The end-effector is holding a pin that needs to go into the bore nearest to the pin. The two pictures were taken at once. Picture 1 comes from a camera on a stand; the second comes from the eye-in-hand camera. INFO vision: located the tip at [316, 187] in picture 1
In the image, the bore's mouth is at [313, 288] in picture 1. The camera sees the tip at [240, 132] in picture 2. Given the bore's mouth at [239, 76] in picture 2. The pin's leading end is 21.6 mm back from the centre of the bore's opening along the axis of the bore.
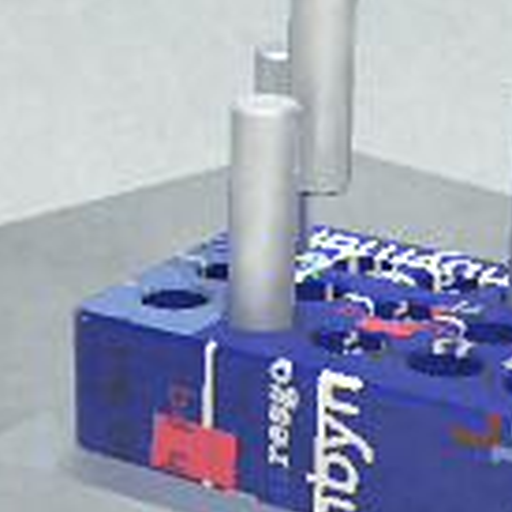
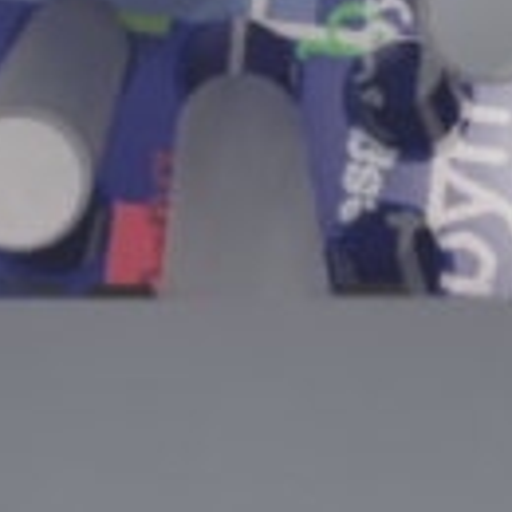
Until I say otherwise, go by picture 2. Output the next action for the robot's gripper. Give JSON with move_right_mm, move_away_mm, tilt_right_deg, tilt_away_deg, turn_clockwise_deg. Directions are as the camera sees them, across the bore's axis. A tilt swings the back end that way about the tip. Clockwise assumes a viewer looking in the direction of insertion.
{"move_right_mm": 0.0, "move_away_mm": 0.0, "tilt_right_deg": 0, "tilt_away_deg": 0, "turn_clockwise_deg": 0}
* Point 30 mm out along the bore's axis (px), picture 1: [318, 147]
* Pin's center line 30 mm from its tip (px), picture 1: [322, 41]
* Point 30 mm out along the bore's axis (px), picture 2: [240, 159]
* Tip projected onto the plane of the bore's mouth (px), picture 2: [239, 76]
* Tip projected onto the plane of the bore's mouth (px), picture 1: [313, 288]
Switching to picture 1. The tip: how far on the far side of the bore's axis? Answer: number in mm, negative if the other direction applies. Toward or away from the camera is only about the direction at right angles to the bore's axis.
0.0
